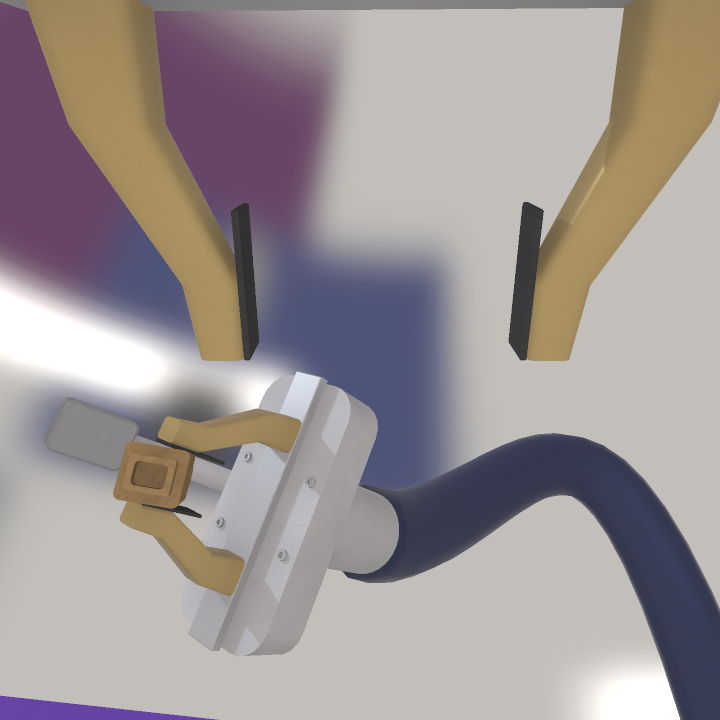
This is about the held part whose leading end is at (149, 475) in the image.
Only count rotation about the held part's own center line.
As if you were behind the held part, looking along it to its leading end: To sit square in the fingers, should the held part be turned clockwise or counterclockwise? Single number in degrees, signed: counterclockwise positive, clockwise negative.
+10.5
